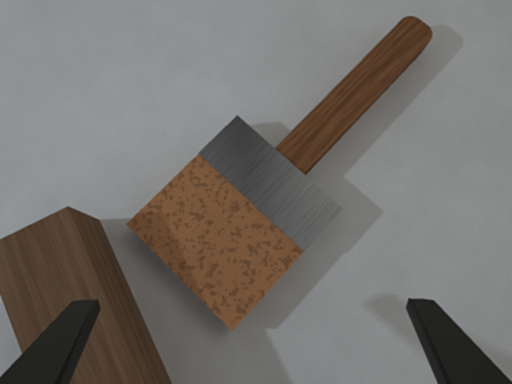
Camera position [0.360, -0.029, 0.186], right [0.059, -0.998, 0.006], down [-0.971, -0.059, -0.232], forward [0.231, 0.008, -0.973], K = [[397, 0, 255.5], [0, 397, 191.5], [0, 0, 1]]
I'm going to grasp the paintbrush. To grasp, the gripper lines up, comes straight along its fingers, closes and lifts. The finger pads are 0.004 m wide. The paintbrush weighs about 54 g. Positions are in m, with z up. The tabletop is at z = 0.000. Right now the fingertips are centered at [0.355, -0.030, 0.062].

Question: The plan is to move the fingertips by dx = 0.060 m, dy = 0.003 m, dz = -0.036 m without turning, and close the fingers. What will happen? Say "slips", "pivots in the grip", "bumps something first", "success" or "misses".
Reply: misses

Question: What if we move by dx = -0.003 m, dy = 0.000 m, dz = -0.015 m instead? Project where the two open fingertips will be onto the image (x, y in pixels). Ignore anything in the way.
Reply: [115, 311] and [390, 310]
